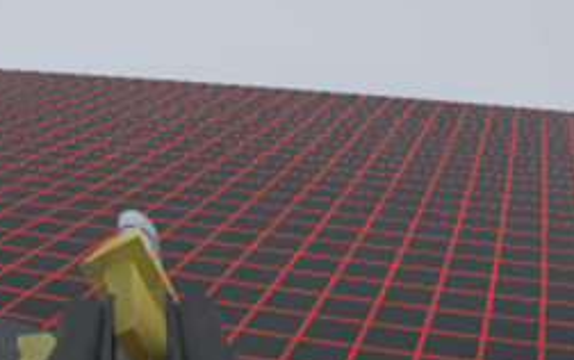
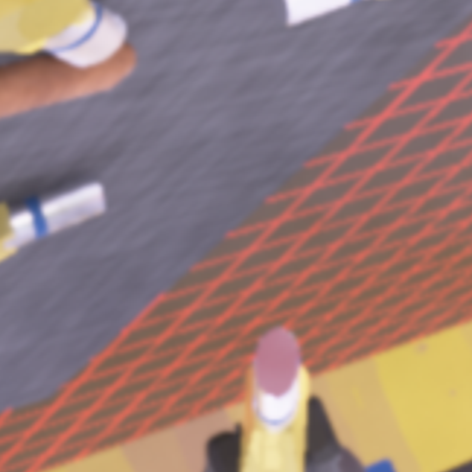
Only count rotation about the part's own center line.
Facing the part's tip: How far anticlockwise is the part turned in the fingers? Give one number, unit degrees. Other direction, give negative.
-27
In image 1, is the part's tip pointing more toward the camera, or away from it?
Away
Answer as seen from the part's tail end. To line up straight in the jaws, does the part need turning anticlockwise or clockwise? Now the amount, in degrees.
27 deg clockwise
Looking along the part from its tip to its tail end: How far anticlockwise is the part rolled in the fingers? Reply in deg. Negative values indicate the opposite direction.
-27
